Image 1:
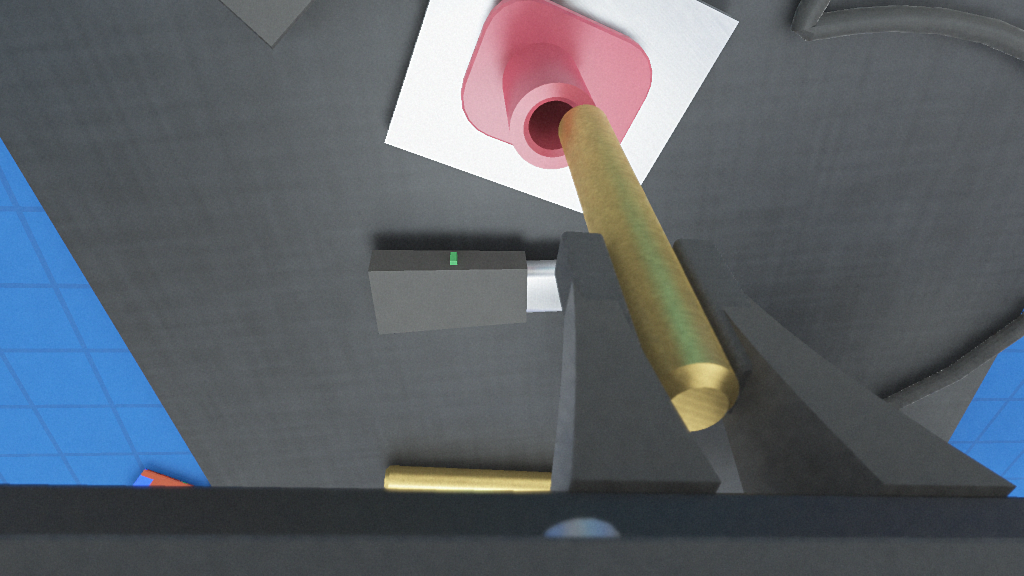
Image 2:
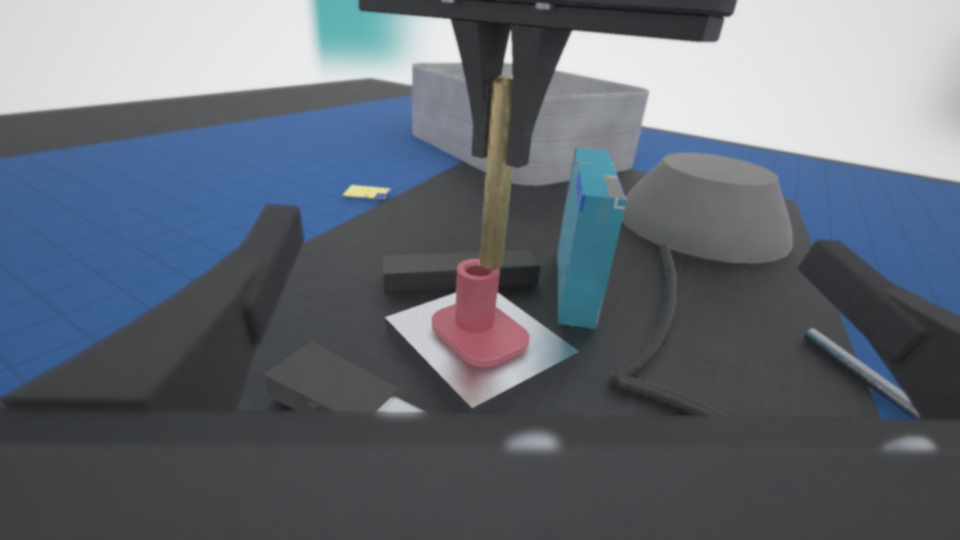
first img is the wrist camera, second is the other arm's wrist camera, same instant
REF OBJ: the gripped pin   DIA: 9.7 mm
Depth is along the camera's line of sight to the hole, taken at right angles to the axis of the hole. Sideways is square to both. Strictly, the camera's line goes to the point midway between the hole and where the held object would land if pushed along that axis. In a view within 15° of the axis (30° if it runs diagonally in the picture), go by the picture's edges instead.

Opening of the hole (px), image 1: (554, 128)
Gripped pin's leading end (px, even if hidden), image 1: (582, 126)
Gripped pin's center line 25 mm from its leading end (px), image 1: (606, 187)
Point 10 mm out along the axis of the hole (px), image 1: (561, 149)
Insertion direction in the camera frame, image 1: [-0.07, -0.61, 0.79]
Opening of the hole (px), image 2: (478, 268)
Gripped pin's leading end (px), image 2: (490, 266)
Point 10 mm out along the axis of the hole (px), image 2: (480, 247)
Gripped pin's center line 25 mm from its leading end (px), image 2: (495, 209)
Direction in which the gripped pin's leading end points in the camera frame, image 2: [-0.07, 0.87, 0.49]
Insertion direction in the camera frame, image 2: [-0.07, 0.87, 0.49]
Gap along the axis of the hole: 2.4 mm
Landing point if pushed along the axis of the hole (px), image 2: (490, 271)
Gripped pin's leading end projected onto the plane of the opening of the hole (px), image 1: (580, 121)
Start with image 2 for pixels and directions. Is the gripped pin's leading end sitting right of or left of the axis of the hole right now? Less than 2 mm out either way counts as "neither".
Right
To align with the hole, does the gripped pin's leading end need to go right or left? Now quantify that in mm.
5.0 mm left
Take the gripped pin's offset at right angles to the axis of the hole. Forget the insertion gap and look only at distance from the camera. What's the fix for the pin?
Move it away from the camera.
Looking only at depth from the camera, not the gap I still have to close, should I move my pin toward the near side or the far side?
Toward the far side.
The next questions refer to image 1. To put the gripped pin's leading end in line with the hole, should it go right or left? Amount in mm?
5.1 mm left
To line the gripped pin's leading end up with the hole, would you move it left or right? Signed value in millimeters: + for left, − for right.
5.1
